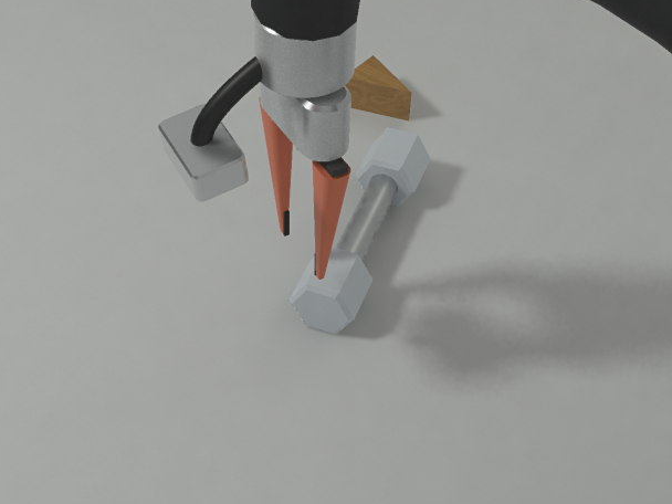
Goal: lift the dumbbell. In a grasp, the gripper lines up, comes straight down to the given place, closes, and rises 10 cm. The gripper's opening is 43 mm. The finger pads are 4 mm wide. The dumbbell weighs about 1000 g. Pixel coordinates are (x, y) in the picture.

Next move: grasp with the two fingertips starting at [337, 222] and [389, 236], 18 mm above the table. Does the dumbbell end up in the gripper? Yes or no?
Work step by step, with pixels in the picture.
Way in: clear.
The fingers overlap it by 16 mm from their tips.
Width at the pads: 23 mm
Once gripped, the pads press on it head-on.
Weight: about 1000 g
Center of mass: [363, 225], 1 mm horizontally from the middle of where it's gripped
The pads can hold that.
Answer: Yes
